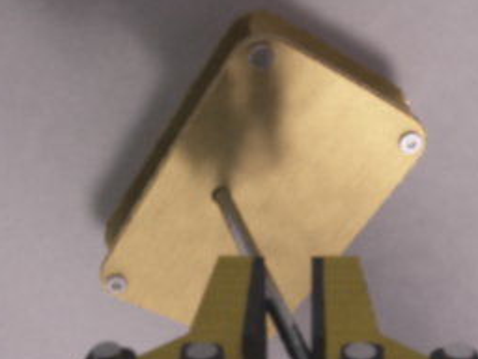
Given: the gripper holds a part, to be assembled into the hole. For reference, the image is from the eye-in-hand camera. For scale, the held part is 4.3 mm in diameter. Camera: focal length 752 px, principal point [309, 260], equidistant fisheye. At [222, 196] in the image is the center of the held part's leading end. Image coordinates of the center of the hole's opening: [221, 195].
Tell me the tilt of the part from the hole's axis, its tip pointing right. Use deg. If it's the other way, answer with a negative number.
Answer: -12.3

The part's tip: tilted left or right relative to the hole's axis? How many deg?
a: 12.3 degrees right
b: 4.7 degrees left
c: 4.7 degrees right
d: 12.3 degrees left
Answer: d

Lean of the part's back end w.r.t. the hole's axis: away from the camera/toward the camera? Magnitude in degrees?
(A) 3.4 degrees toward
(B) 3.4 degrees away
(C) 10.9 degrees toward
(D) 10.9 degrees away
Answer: B

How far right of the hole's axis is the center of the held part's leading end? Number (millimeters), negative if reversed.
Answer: 0.4

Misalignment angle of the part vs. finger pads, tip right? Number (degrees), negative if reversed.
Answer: -20.7

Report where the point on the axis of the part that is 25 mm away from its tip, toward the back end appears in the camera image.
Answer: [253, 259]

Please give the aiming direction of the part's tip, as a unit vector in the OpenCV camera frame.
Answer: [-0.35, -0.62, 0.70]

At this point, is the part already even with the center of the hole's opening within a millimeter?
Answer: yes

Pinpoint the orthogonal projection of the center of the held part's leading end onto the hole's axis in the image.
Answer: [221, 196]

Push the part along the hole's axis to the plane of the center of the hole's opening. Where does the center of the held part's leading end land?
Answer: [222, 195]
